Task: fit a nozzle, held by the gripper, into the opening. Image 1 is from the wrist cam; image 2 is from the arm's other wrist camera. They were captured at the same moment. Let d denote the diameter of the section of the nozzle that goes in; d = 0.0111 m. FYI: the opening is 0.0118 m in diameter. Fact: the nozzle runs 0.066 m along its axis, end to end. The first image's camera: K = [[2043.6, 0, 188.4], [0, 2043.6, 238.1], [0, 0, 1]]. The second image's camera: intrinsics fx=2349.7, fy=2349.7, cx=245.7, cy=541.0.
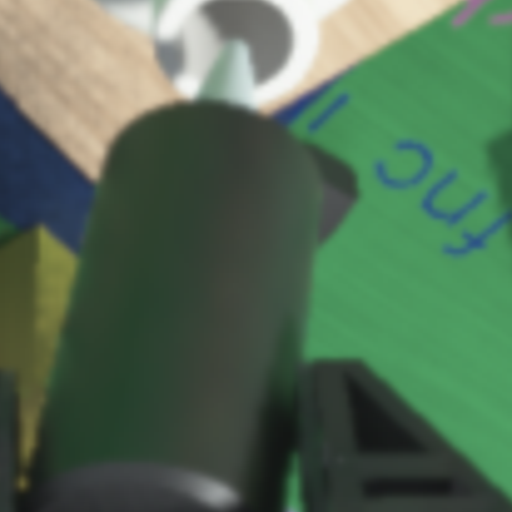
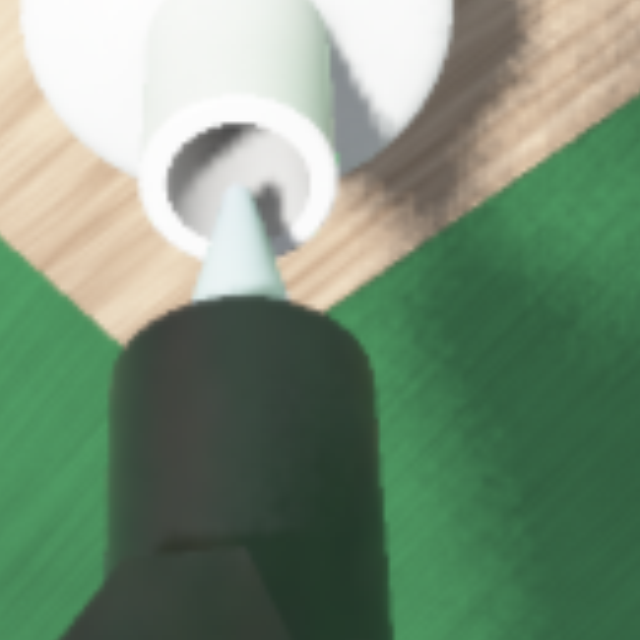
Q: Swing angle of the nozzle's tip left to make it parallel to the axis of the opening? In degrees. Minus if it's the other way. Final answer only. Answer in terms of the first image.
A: 8
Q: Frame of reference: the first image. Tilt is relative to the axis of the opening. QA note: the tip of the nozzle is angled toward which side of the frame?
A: Right
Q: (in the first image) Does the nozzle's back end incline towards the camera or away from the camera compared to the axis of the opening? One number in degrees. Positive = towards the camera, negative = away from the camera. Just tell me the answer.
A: 1
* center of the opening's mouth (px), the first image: (235, 42)
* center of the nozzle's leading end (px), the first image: (235, 49)
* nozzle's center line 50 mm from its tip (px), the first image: (170, 412)
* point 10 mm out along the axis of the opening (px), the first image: (240, 103)
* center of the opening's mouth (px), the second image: (238, 185)
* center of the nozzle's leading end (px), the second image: (238, 195)
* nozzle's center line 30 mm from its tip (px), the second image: (244, 473)
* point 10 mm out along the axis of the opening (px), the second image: (239, 256)
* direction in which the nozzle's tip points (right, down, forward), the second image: [-0.02, -0.76, 0.65]
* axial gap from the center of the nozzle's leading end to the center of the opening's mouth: 1.3 mm
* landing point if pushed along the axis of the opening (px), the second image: (238, 186)
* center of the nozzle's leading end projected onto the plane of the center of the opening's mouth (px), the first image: (234, 42)
